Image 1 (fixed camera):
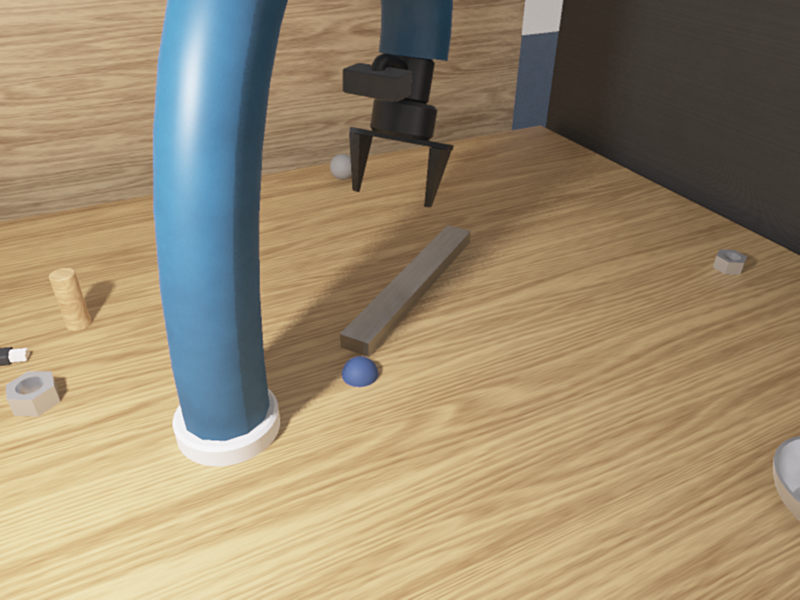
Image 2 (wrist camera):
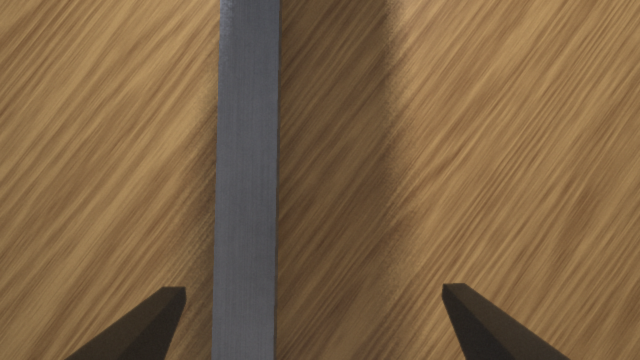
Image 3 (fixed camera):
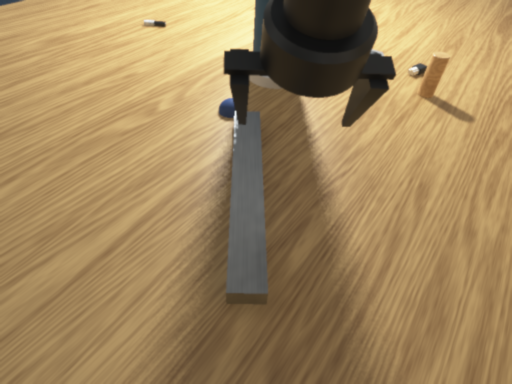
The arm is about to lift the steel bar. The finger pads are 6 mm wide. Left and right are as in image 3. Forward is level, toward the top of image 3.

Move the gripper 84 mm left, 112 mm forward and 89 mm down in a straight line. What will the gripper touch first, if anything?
The steel bar
